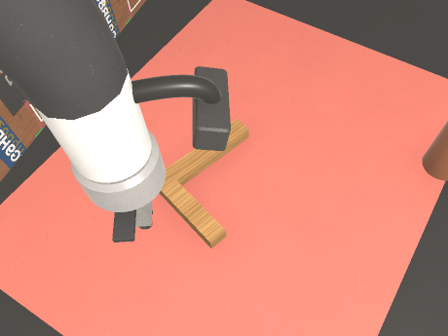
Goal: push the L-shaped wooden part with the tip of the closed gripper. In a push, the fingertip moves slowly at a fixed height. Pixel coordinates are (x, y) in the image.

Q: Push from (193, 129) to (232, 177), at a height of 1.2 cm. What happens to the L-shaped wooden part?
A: It slides, and turns clockwise by about 40° (seen from above).
